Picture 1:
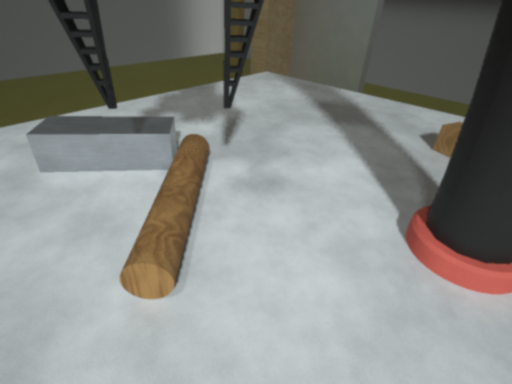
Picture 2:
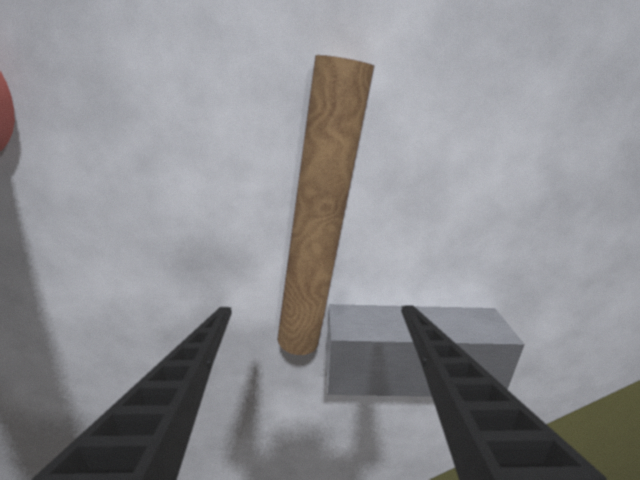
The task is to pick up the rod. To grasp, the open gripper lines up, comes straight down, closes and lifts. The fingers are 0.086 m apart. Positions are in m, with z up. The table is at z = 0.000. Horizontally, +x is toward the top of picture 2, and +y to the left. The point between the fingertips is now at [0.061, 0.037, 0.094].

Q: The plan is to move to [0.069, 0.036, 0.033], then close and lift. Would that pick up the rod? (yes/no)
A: no

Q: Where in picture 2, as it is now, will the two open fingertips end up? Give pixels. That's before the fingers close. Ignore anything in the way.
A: [253, 243] and [382, 242]
